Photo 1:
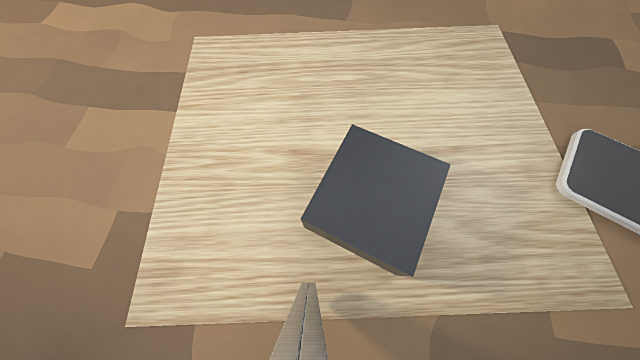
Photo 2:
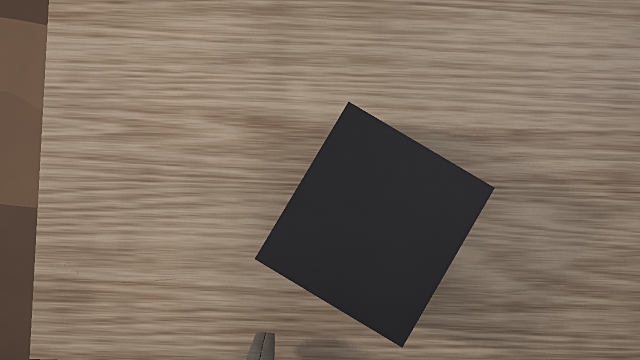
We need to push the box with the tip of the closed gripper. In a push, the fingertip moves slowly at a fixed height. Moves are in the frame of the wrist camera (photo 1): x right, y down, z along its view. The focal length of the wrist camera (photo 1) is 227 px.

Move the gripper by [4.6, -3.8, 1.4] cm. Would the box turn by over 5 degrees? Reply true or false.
true

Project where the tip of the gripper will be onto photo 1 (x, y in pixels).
[371, 230]
